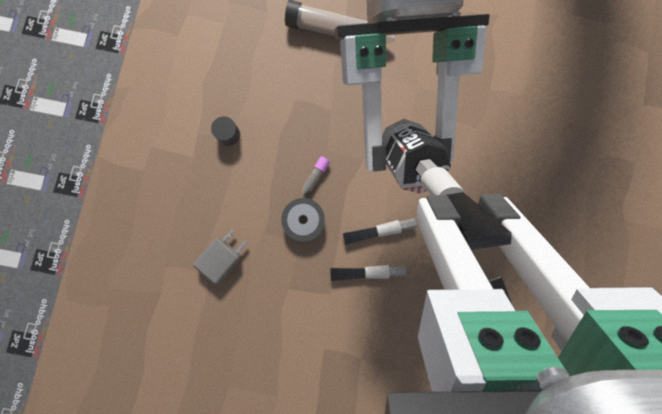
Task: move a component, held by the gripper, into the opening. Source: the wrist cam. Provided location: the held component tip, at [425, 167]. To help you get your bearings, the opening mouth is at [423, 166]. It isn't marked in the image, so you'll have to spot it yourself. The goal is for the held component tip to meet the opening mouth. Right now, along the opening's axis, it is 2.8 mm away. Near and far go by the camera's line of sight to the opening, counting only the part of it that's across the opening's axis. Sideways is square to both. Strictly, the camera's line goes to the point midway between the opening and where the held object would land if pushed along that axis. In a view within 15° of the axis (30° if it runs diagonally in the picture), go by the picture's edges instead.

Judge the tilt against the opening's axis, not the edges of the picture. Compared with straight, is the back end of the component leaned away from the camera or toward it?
Toward the camera
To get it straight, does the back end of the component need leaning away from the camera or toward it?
Away from the camera
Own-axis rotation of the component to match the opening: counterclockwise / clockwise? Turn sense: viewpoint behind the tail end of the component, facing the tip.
Clockwise
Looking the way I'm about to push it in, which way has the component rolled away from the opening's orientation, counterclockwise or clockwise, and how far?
Counterclockwise, 7°.
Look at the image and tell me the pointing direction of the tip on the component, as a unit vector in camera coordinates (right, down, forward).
[0.00, -0.41, 0.91]
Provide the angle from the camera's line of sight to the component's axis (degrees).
24°
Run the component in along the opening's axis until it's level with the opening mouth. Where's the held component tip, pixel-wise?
[423, 165]
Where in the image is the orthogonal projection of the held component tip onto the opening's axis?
[425, 168]
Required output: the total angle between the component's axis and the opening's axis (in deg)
12°
